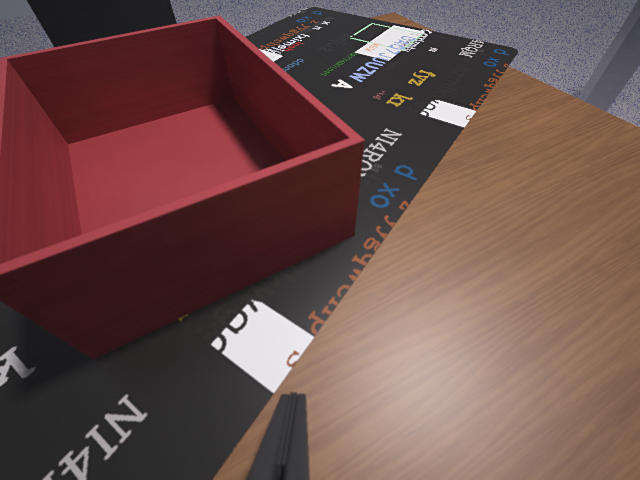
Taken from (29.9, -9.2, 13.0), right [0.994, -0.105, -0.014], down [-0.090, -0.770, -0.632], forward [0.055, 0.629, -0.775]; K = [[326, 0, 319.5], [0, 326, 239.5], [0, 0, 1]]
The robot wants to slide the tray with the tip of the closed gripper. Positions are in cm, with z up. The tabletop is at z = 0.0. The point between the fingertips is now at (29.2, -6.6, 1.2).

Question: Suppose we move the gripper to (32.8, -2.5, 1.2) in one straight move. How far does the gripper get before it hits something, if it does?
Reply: All the way
